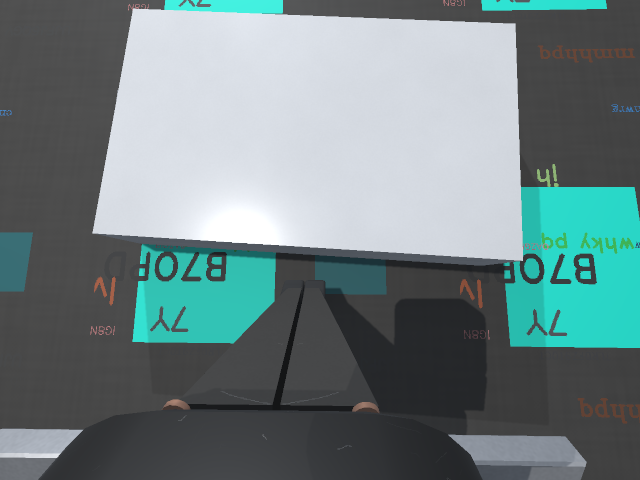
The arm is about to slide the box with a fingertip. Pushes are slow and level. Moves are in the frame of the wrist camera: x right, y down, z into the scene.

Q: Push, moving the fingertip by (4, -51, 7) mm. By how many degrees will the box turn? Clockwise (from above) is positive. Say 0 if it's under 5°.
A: 0

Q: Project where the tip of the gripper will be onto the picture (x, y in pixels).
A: (314, 186)
